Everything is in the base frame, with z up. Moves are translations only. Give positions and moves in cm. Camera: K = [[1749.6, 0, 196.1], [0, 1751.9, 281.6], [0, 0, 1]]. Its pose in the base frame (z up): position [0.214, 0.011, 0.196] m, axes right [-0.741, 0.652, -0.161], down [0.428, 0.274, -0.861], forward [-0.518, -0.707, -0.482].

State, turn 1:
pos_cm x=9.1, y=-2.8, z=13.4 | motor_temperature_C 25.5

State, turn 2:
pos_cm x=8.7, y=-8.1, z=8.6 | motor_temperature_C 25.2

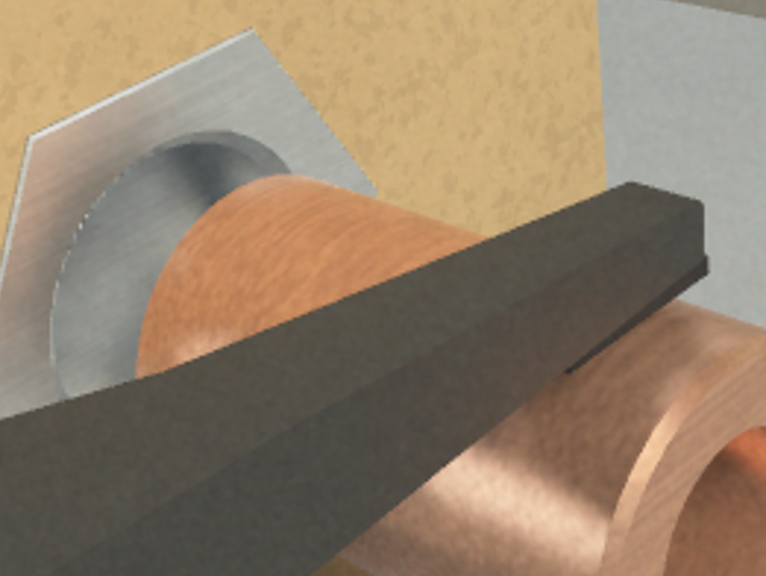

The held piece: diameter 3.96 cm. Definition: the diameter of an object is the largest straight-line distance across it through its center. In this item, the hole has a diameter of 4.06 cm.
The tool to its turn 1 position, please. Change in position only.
x=0.4, y=5.3, z=4.8
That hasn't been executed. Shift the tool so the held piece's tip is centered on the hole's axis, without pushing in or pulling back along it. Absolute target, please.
x=8.7, y=-8.1, z=8.6
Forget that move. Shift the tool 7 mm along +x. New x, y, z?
x=9.4, y=-8.1, z=8.6
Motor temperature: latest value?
25.2 C
